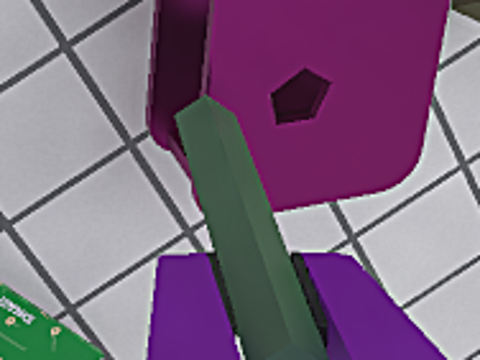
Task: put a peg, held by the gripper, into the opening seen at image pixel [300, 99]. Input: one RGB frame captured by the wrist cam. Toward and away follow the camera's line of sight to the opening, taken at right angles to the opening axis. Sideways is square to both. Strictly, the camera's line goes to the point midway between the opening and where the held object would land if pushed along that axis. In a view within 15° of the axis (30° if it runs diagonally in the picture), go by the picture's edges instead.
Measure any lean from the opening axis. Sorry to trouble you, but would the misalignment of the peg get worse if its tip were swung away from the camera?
Yes
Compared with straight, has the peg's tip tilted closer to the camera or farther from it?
Farther from the camera.
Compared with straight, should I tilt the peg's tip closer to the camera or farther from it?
Closer to the camera.
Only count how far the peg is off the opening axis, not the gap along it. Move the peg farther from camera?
Yes
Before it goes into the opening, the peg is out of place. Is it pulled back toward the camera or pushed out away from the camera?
Pulled back
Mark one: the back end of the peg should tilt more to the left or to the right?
right
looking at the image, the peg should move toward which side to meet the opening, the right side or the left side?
the right side
